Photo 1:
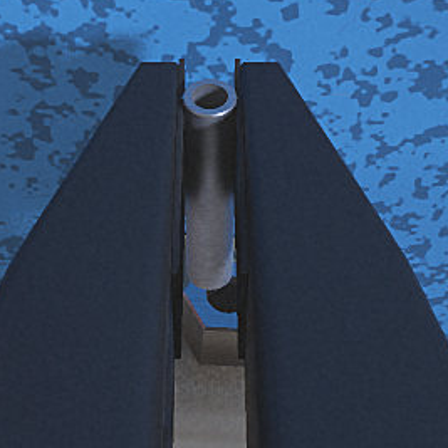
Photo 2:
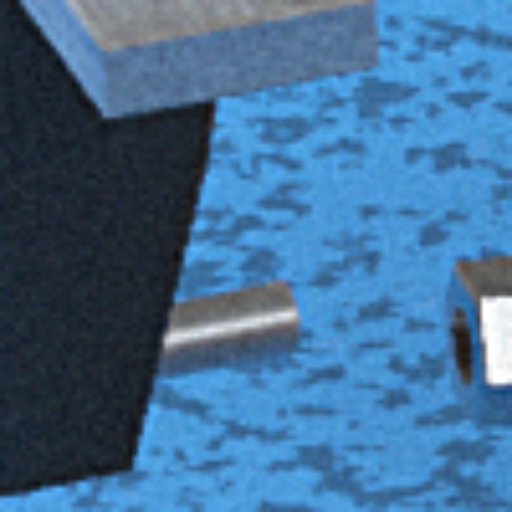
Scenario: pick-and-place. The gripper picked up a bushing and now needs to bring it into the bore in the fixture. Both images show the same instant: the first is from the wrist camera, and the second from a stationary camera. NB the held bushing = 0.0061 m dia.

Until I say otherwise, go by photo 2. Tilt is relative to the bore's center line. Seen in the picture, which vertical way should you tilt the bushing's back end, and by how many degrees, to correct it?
Up, 4°
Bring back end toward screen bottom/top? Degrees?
Toward screen top, 4°
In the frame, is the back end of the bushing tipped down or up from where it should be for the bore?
down
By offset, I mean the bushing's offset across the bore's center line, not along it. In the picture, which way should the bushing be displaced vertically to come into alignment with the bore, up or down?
Down
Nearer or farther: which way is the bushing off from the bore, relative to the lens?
Nearer
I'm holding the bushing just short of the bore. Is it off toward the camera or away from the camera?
It's off toward the camera.
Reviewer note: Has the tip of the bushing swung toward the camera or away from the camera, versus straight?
The tip has swung 3° away from the camera.
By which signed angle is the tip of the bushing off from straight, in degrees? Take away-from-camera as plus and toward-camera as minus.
+3°
